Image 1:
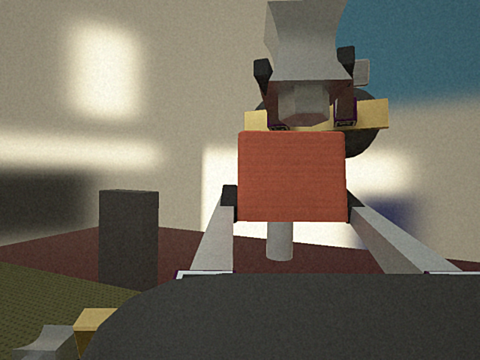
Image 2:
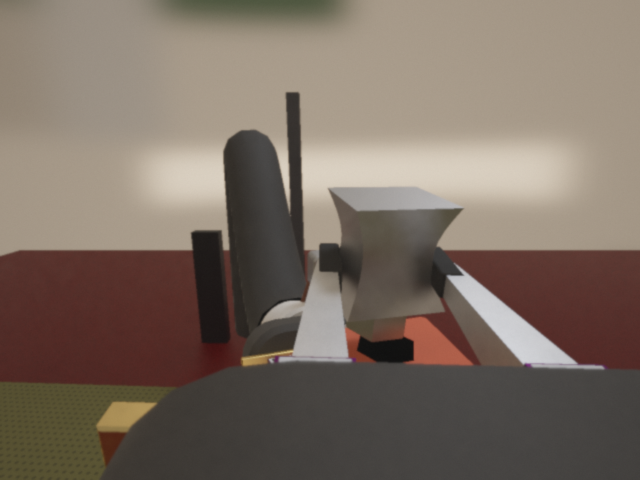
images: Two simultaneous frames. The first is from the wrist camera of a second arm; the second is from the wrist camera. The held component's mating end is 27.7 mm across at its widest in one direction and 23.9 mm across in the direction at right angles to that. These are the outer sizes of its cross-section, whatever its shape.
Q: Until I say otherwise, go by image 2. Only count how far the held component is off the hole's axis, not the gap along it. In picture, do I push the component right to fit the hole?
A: Yes
